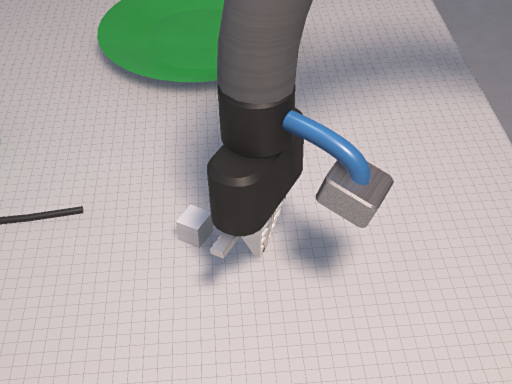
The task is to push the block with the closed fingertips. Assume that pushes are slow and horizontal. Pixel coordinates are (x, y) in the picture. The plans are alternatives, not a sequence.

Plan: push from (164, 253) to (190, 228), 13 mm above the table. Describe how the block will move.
It slides along with almost no turn.

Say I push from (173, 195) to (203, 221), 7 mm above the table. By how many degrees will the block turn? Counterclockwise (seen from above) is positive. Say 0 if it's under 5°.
-36

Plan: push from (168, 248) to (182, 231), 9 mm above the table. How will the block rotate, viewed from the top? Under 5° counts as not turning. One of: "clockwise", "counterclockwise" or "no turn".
clockwise
